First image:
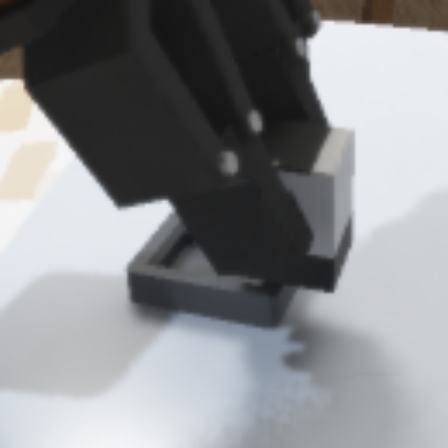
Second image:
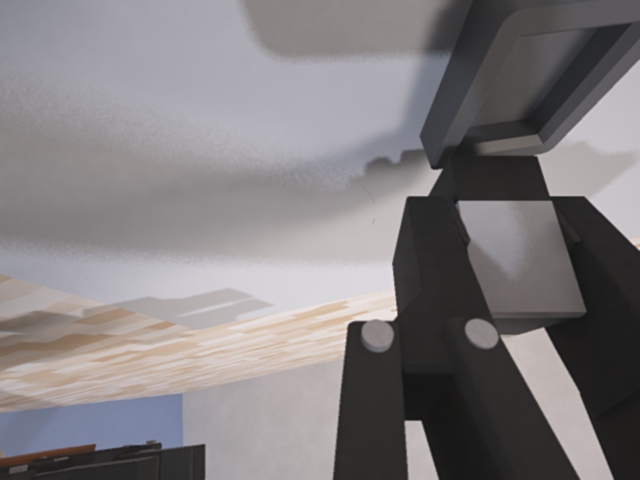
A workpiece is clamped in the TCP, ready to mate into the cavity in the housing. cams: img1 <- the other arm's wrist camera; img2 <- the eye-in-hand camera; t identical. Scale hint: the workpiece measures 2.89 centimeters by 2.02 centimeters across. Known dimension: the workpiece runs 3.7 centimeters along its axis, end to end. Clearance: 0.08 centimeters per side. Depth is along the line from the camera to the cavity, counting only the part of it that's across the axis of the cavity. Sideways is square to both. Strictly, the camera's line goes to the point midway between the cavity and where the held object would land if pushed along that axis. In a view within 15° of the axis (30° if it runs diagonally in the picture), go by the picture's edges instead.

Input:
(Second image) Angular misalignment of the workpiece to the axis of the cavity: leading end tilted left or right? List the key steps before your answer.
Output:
Leading end at (468, 187)
30 mm back along its center line: (491, 296)
If it were straight, that would be at (512, 295)
The difference has a component of 18.7 px left
At about 4.63 px/mm, that's 18.7 / 4.63 = 4.0 mm
Its rear end leans asin(4.0 / 30) = 8° that way, so its leading end points right
Answer: Right
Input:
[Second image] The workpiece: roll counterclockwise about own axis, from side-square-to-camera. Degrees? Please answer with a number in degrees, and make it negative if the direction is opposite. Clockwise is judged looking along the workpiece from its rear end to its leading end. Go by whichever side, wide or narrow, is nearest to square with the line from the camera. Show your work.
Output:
Across its leading end, its midline runs from (433, 187) to (503, 187)
Square to the camera, that would run from (432, 195) to (507, 178)
So it's rolled about 27° clockwise
Answer: -27
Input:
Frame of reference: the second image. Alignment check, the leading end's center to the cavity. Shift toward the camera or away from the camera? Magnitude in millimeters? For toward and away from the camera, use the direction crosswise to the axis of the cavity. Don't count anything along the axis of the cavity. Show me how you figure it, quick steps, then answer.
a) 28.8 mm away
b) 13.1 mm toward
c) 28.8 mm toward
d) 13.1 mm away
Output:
The second image: leading end at (468, 187), cavity at (534, 101)
The first image: leading end at (289, 259), cavity at (220, 250)
Let g be the gap along the axis, d the offset away from the second image's camera, and s the offset to the right in the second image
s ≈ -20.1 mm
In the second image it looks 10.9 mm out along the axis: 0.86 g + 0.51 d + 0.06 s = 10.9
In the first image it looks 18.0 mm across the axis (right is positive): 0.96 d - 0.27 s = 18.0
Solving: g = 6.3 mm, d = 13.1 mm
Answer: b
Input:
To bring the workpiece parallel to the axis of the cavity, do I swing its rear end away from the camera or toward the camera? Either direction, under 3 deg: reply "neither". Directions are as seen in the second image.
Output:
Away
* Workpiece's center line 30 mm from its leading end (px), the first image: (285, 167)
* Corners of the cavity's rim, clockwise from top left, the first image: (185, 223), (283, 240), (259, 280), (155, 261)
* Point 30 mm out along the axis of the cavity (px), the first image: (218, 154)
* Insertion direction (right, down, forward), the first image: [-0.04, 0.74, 0.67]
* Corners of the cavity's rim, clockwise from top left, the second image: (525, 44), (638, 30), (540, 140), (460, 152)
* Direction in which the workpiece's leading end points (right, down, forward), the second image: [0.00, -0.91, 0.41]
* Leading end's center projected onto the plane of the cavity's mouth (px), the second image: (460, 167)
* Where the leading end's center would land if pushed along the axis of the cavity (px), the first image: (289, 280)
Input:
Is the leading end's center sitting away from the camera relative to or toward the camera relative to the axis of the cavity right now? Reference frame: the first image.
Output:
Toward
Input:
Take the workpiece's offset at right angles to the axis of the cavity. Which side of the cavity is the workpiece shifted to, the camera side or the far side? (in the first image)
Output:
The camera side, 14.9 mm.
